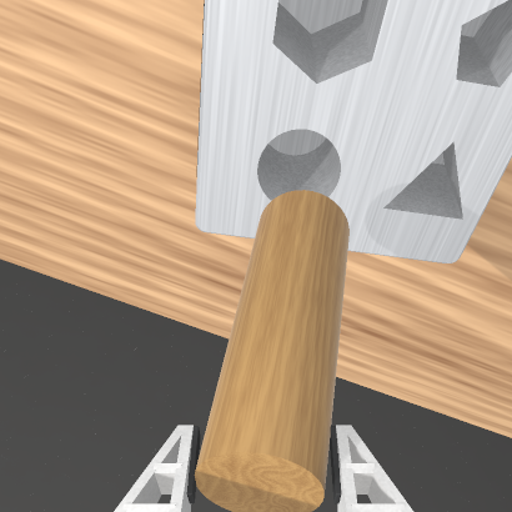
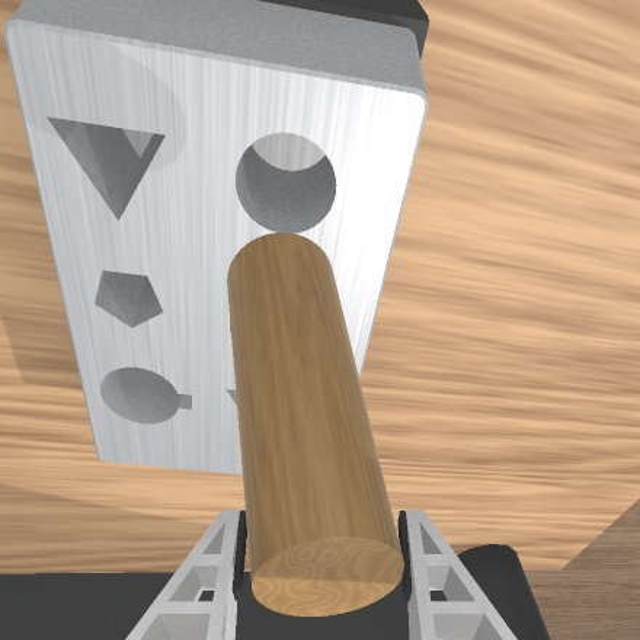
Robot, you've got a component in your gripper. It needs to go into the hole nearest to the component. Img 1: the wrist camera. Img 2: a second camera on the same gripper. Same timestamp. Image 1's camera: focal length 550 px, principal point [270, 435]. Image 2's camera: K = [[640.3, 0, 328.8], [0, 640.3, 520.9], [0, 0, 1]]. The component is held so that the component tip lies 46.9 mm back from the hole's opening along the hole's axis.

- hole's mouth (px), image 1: [299, 172]
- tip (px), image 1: [303, 232]
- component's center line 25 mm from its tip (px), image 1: [295, 279]
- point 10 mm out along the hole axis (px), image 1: [299, 185]
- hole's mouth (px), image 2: [286, 186]
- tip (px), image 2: [280, 283]
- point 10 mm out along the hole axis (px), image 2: [284, 202]
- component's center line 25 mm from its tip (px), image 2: [289, 337]
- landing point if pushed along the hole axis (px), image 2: [286, 199]
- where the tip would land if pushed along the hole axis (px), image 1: [299, 161]
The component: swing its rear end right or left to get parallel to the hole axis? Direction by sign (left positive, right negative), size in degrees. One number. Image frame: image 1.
-8.0
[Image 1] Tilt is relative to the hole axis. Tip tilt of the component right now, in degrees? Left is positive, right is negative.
-8.0°
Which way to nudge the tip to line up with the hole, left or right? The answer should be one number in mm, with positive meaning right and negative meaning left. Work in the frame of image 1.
0
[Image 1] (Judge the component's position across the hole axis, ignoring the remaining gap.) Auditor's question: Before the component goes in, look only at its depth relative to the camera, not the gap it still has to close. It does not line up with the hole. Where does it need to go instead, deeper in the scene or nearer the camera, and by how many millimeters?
Deeper in the scene, 4 mm
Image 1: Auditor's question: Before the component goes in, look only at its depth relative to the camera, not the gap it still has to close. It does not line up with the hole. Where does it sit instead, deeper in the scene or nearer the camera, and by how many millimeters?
Nearer the camera, 4 mm
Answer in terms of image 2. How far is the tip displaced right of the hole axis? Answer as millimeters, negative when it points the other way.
1
